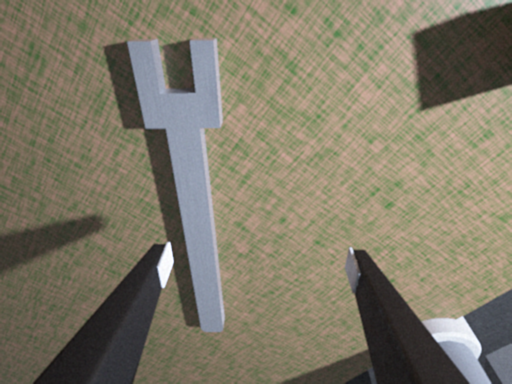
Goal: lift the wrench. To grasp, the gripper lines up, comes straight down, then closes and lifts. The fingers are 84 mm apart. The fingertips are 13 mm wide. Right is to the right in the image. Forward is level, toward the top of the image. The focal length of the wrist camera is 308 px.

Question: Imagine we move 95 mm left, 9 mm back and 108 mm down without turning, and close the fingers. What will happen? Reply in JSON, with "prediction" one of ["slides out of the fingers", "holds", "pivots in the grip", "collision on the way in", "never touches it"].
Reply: {"prediction": "collision on the way in"}

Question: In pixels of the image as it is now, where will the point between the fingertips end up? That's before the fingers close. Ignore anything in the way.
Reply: [141, 166]

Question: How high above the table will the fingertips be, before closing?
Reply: 7 mm
